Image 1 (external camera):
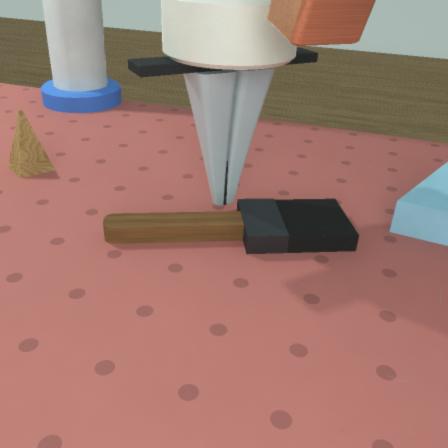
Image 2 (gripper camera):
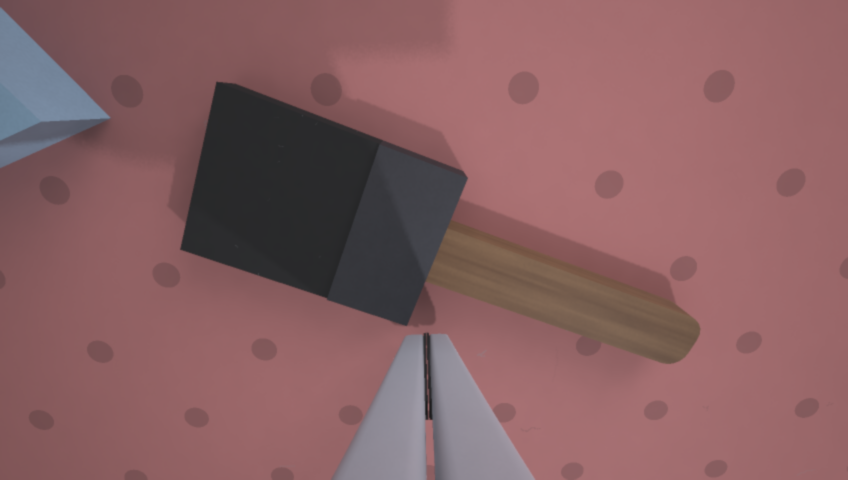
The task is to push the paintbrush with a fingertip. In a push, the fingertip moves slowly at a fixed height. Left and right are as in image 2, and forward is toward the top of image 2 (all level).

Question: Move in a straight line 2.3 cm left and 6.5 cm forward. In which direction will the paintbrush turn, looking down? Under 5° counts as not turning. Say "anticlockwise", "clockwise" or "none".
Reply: clockwise
